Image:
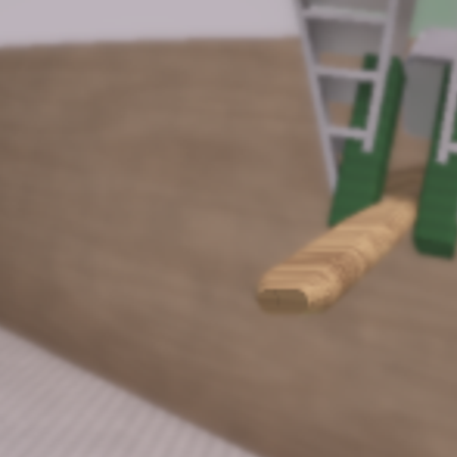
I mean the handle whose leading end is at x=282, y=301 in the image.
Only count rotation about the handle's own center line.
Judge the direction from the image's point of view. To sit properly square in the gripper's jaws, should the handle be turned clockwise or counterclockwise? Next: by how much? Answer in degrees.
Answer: clockwise, 11°

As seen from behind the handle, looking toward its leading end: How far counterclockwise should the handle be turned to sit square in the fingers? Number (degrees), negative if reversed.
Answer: 11
